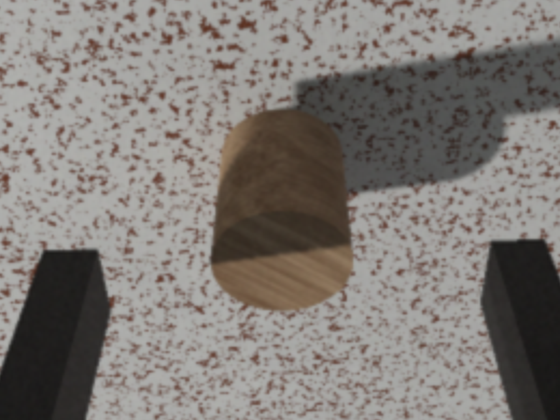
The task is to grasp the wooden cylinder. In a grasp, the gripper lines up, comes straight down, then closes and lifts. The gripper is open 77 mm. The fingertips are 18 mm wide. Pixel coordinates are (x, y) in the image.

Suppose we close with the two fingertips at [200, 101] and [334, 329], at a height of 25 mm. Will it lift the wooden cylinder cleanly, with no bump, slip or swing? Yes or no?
Yes
